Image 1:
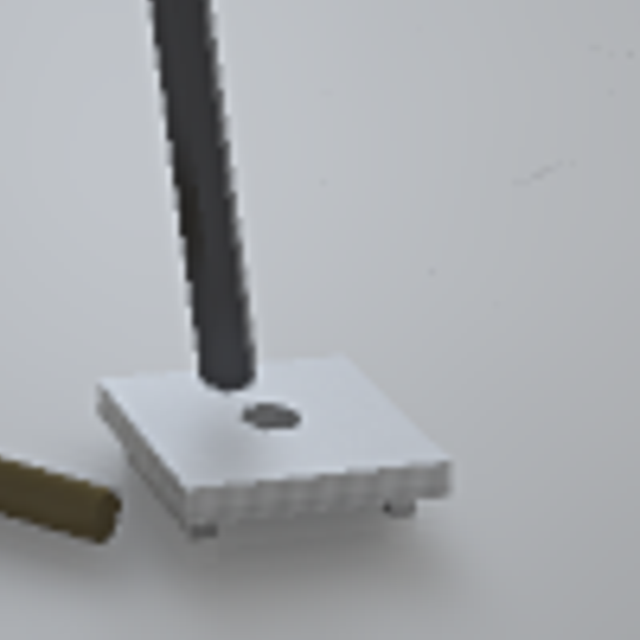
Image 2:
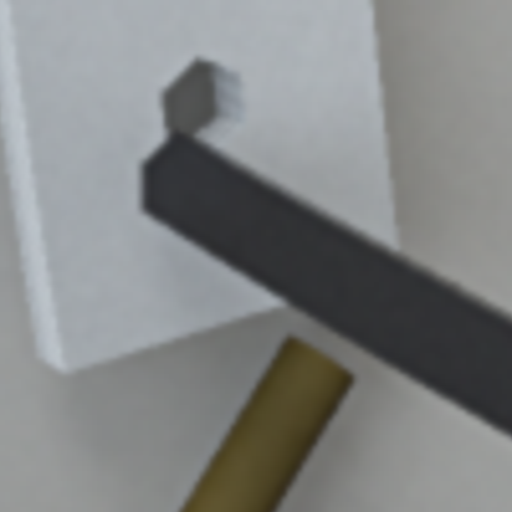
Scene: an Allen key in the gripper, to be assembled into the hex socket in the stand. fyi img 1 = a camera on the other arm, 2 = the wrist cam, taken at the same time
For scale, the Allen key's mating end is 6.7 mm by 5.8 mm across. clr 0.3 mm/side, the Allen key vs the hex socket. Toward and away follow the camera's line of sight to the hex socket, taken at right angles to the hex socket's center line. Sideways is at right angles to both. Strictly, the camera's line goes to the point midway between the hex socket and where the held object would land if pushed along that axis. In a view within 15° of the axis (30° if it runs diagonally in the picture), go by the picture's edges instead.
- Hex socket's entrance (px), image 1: (270, 416)
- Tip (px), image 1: (229, 379)
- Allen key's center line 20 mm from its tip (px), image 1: (209, 227)
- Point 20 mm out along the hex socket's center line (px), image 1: (275, 249)
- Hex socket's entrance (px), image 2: (204, 109)
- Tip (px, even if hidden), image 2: (172, 175)
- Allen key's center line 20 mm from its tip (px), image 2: (358, 286)
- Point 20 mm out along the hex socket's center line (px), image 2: (356, 163)
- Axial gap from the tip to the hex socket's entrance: 2.9 mm
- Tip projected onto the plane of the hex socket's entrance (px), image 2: (153, 167)
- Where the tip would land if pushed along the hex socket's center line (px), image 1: (229, 402)
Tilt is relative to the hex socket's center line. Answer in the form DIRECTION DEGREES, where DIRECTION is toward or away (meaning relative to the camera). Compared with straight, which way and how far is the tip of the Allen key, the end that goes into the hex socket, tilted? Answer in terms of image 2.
toward 11
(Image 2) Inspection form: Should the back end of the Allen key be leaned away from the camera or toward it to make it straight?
The back end should be leaned 11° toward the camera.
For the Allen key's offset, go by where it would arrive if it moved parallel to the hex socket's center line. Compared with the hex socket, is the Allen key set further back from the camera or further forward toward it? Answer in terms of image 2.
Further forward
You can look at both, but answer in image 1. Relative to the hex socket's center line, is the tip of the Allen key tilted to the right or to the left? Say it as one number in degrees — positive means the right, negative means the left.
8
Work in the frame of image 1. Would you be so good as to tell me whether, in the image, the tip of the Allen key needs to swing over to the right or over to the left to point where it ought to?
It needs to swing 8° over to the left.
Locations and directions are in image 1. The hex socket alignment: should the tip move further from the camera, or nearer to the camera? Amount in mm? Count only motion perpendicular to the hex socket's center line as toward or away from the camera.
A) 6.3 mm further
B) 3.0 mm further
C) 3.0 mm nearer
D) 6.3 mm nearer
C
